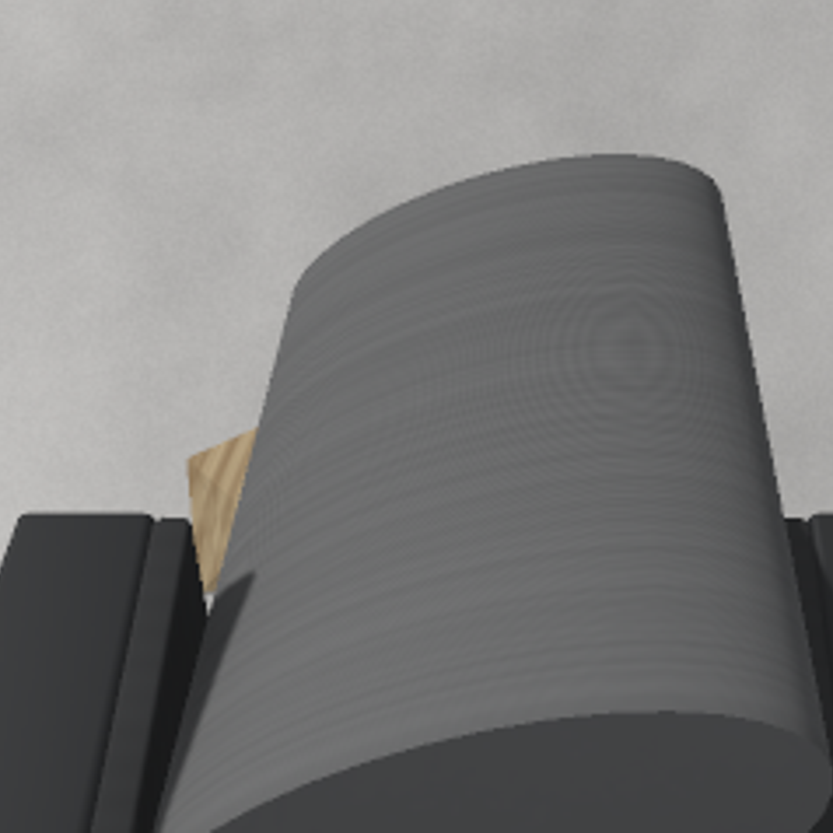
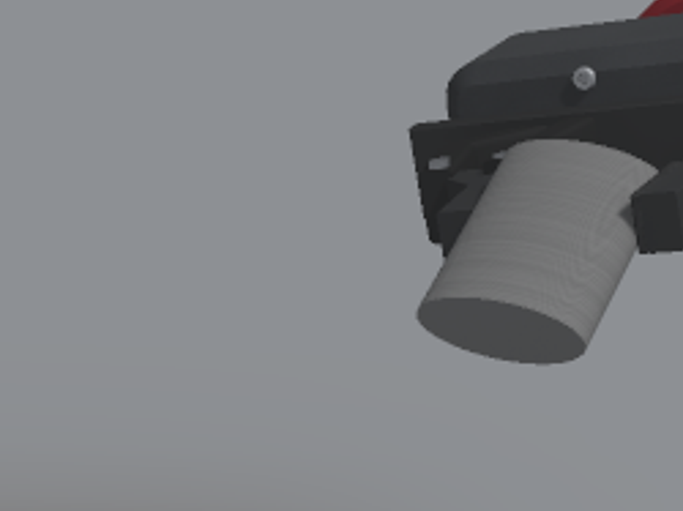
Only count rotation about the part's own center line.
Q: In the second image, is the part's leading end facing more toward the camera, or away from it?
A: toward
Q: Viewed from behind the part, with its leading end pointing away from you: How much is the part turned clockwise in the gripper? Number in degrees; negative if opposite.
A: -18
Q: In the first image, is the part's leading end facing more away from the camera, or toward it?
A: away
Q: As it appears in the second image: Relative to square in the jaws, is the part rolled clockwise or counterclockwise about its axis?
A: clockwise
